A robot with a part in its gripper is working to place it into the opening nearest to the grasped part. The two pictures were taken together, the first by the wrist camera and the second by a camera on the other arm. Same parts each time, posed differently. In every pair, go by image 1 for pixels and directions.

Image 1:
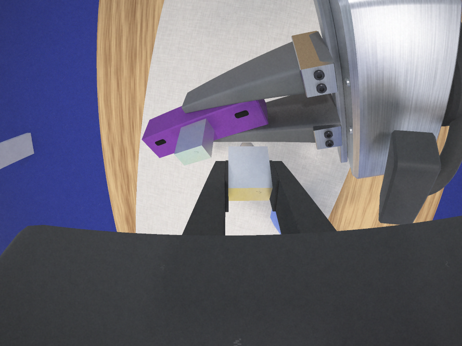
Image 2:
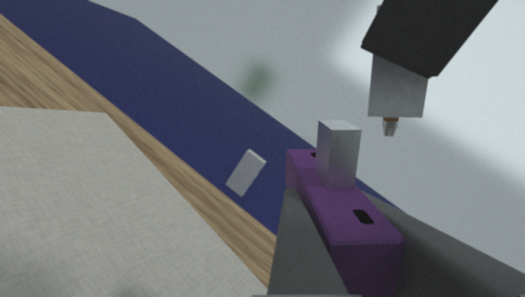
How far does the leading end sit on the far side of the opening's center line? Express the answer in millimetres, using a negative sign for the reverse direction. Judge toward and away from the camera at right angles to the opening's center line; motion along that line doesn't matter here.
-2.9
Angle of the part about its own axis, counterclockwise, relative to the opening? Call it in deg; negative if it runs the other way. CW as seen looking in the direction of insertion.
-25
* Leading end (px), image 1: (246, 143)
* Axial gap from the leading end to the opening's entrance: 27.5 mm

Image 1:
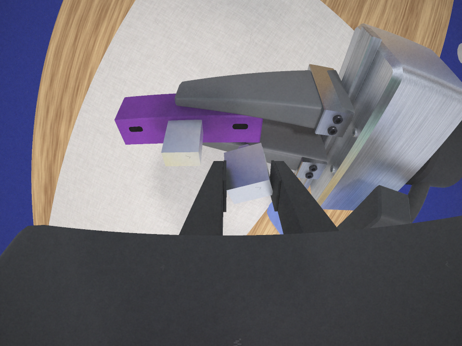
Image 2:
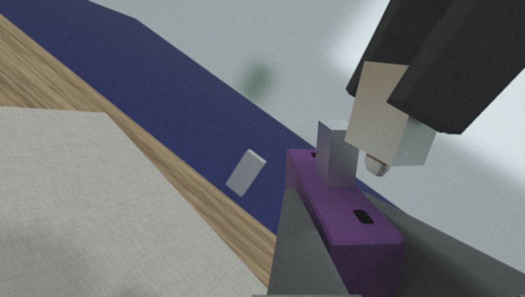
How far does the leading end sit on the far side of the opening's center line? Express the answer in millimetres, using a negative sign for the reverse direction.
-0.6
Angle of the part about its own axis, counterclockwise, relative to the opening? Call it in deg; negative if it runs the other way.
17
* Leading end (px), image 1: (243, 146)
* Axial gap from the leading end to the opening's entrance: 15.4 mm

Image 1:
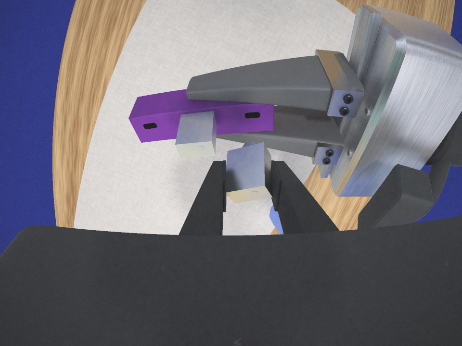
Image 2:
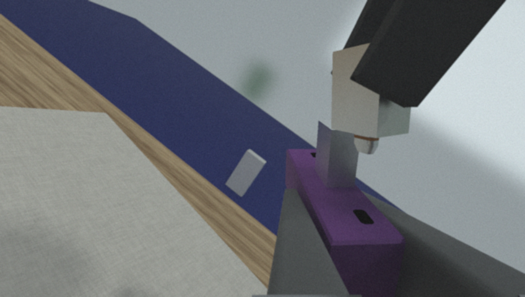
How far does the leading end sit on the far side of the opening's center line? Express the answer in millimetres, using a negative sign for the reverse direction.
0.7
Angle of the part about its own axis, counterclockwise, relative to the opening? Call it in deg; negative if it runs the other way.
19
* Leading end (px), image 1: (249, 143)
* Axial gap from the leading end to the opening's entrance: 20.3 mm

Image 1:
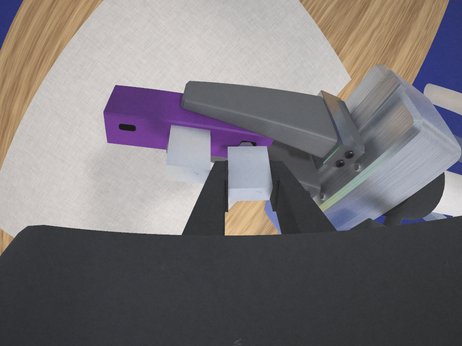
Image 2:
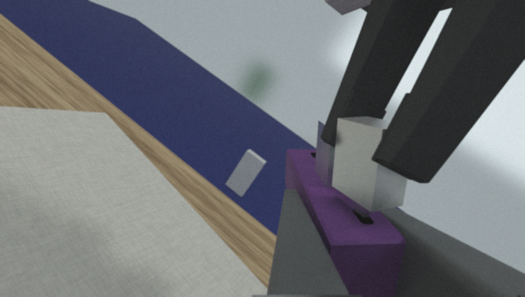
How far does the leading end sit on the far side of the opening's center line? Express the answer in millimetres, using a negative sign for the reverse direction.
-0.8
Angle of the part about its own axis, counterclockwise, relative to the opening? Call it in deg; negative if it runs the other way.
16
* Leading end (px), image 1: (245, 143)
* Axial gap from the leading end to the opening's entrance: 0.2 mm
